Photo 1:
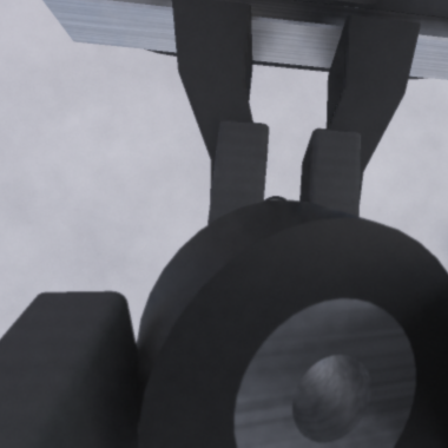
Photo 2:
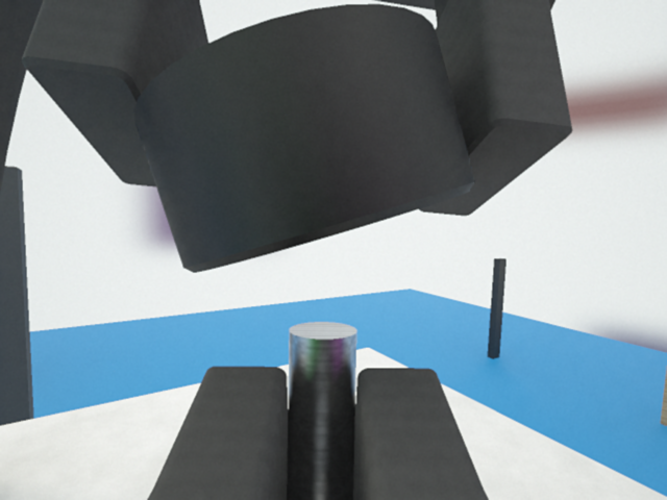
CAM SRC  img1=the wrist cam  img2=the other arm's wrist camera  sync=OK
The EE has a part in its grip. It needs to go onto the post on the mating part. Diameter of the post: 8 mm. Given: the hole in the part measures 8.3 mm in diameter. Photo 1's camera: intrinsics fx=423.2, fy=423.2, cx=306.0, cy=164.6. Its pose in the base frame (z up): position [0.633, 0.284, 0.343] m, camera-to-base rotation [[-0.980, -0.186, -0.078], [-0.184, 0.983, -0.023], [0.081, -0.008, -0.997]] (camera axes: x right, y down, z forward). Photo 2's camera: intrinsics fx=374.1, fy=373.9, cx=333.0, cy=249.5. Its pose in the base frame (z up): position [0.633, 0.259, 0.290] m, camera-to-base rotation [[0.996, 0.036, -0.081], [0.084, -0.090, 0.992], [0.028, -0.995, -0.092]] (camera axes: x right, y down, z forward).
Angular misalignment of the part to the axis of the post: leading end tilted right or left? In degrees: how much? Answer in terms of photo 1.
Left, 18°
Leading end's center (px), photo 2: [330, 230]
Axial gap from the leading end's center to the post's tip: 11.8 mm
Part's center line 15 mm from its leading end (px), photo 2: [294, 109]
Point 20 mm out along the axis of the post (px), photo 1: [286, 347]
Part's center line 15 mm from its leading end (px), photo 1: [326, 390]
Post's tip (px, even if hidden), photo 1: [281, 287]
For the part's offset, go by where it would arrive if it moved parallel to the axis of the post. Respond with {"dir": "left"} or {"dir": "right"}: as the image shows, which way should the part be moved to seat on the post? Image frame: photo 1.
{"dir": "right"}
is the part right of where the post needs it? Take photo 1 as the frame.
no
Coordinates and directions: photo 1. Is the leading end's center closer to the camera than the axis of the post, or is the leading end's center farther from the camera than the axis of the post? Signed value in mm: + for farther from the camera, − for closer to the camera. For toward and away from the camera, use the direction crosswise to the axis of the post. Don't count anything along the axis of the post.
1.6
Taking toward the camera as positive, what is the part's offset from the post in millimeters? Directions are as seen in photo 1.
-1.6 mm
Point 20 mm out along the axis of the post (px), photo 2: [326, 159]
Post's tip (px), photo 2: [323, 329]
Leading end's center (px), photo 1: [277, 330]
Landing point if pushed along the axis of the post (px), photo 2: [328, 326]
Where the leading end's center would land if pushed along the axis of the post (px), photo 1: [276, 297]
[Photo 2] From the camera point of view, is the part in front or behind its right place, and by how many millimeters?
Behind, 1.7 mm
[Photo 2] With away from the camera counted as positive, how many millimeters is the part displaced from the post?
1.7 mm
